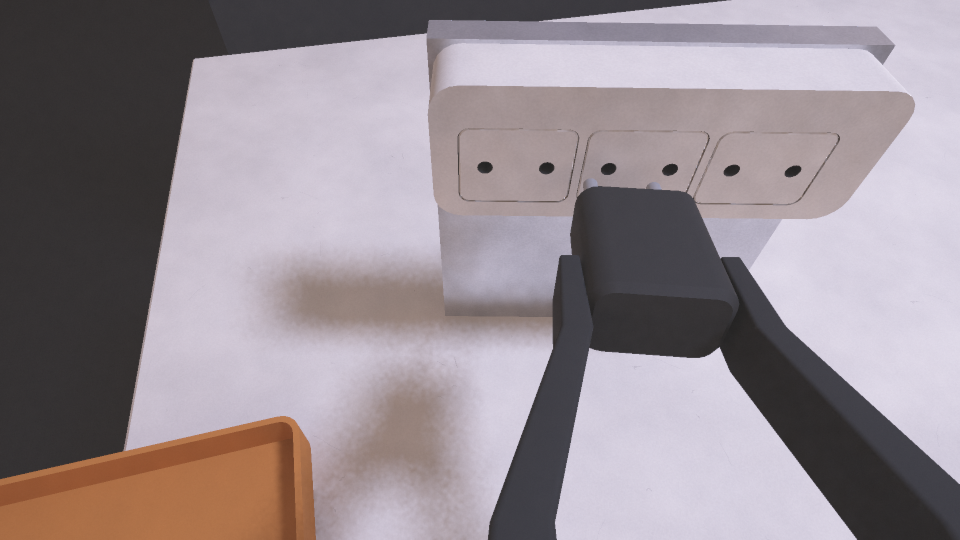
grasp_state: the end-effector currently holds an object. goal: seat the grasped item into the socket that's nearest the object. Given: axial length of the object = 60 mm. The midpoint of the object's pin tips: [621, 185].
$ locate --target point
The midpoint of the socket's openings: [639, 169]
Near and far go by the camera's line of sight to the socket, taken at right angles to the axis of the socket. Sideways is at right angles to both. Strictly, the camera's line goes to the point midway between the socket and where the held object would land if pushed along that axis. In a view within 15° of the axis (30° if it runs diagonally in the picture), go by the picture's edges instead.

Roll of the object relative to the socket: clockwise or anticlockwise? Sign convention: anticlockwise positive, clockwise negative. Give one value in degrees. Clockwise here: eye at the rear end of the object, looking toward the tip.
0.0

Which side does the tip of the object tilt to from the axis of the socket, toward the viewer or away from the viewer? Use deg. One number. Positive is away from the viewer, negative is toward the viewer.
11.7

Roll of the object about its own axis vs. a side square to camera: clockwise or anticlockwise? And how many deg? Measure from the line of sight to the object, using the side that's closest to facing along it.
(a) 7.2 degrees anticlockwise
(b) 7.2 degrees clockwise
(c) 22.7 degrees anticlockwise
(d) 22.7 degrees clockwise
d
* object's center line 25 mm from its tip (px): [633, 233]
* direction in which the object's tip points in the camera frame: [0.08, -0.64, 0.77]
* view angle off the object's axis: 31.7 degrees
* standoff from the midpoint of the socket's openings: 5.0 mm
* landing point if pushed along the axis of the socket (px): [618, 174]
